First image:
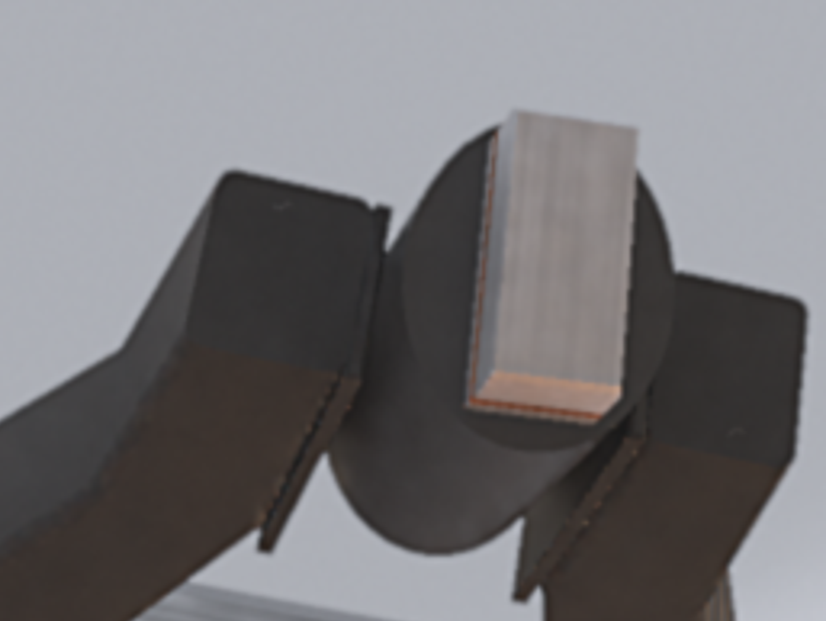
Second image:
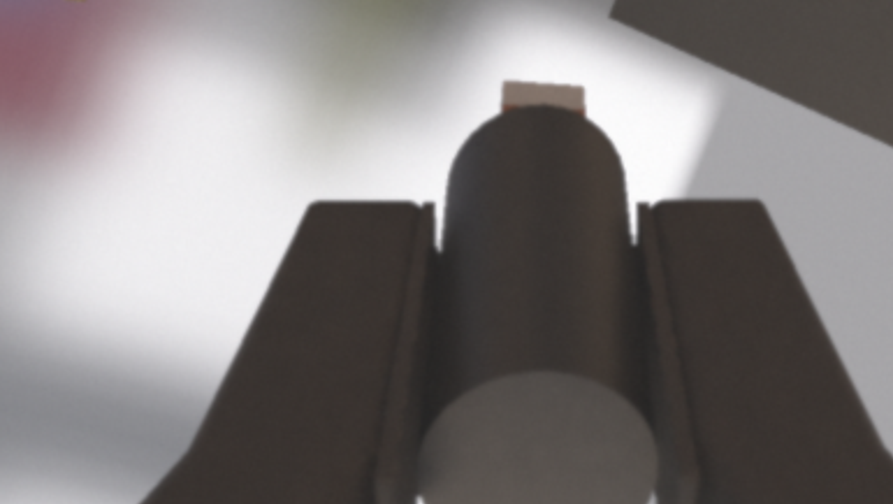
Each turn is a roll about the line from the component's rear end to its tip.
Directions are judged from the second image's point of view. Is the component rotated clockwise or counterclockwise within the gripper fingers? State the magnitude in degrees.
5.1 degrees clockwise
